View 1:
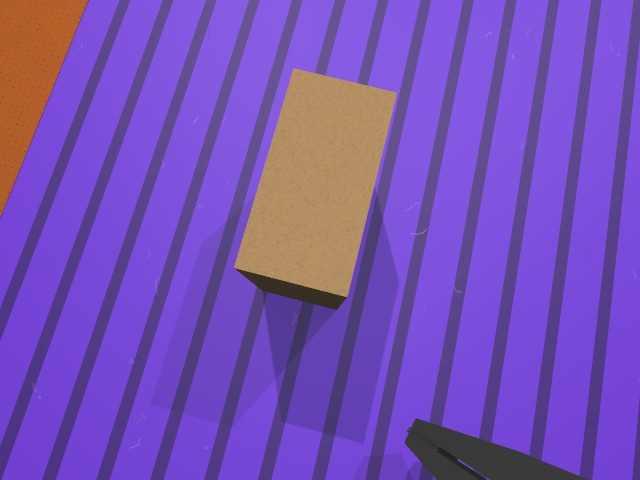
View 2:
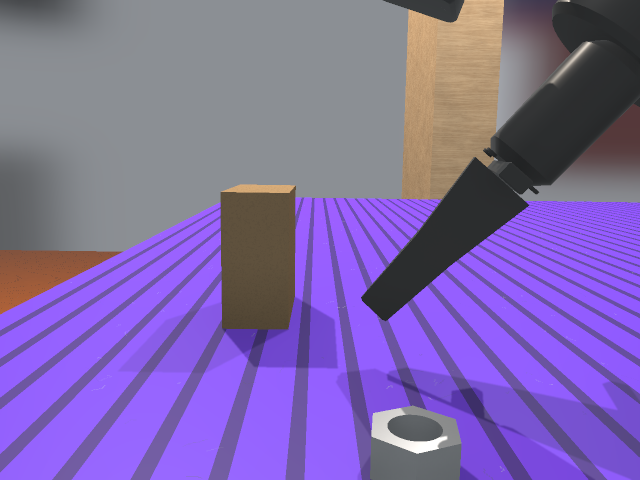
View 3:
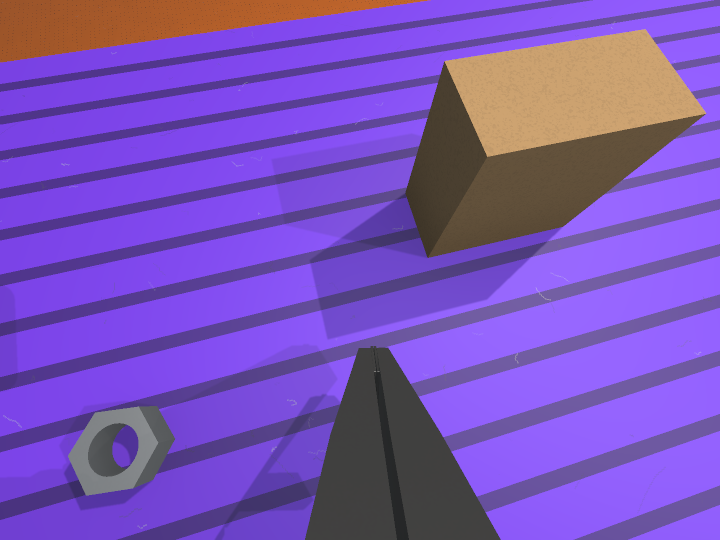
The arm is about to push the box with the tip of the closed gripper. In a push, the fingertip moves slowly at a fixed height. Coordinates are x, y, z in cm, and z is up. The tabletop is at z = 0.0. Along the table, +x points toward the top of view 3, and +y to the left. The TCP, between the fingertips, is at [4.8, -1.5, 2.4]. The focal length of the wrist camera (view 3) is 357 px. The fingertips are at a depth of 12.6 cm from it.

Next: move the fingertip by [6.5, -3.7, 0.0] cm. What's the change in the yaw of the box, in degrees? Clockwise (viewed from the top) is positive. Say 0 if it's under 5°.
19

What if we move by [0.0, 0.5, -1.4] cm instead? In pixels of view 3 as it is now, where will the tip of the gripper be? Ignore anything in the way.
[356, 368]
